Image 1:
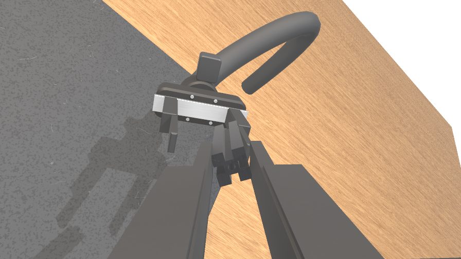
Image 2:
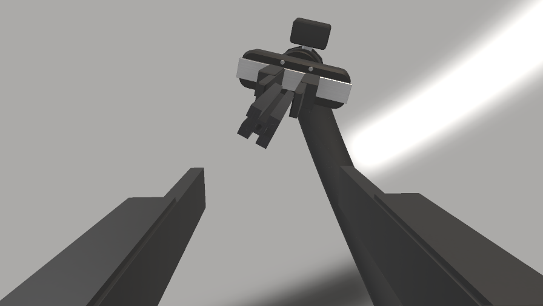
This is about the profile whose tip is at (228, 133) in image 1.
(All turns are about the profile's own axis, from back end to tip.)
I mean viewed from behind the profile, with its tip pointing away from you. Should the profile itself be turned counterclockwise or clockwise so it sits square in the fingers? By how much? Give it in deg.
15° clockwise

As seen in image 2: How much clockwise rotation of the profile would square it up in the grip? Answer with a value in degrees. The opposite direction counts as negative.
-15

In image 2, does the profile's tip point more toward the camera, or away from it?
toward

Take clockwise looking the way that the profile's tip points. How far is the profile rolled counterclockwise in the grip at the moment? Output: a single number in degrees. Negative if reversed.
15

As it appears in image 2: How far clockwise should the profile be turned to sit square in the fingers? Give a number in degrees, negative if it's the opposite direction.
-15
